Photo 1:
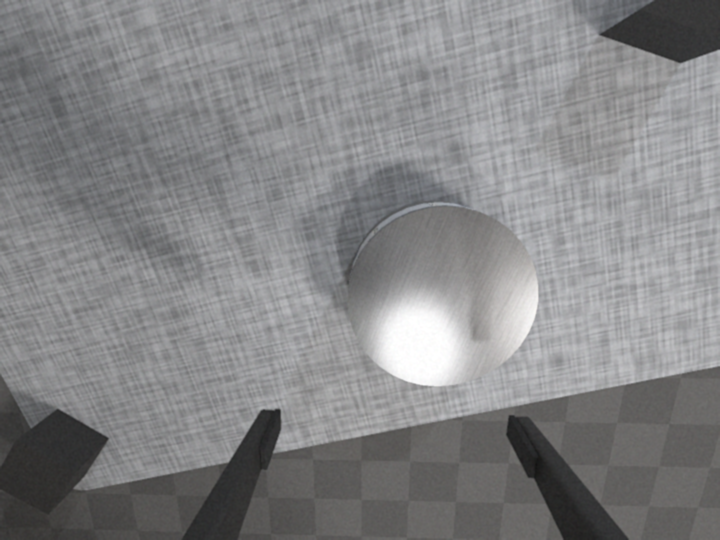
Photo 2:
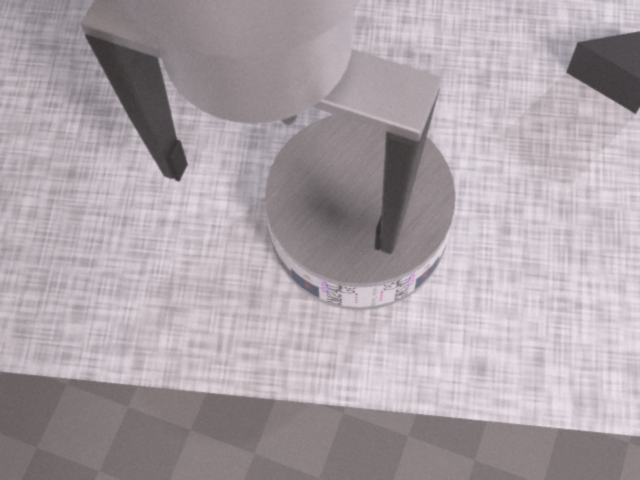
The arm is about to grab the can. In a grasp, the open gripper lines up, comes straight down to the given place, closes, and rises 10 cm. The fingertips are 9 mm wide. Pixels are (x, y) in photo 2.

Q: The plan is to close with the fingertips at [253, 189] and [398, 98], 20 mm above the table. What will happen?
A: It slips out as the fingers close.
